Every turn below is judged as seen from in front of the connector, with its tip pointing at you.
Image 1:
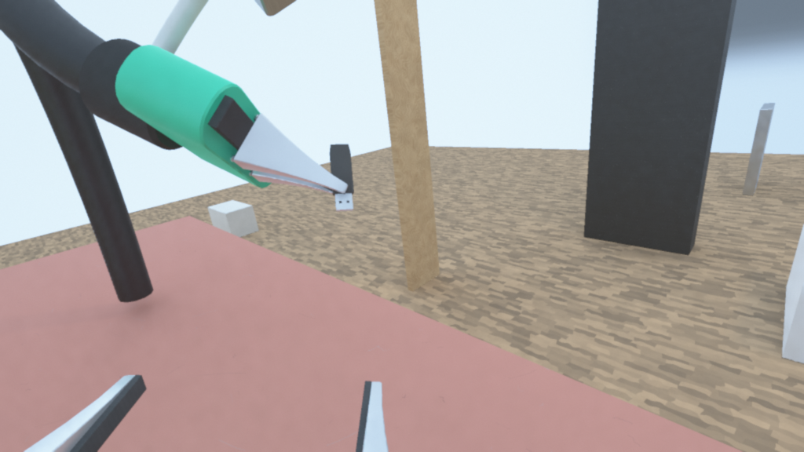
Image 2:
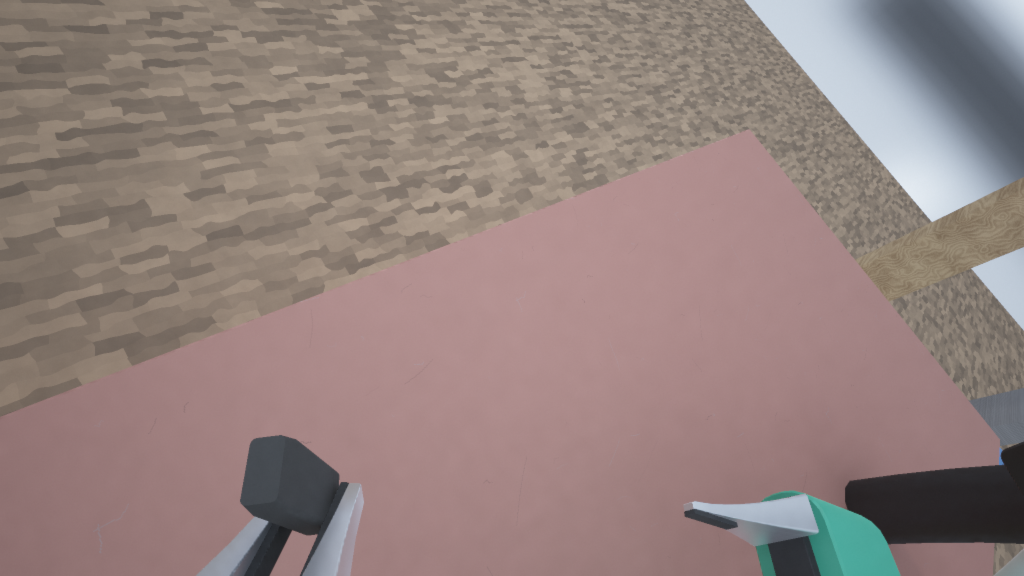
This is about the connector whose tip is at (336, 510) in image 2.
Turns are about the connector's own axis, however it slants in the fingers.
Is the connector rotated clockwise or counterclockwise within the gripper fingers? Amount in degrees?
9° clockwise
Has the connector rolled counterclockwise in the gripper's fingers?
no
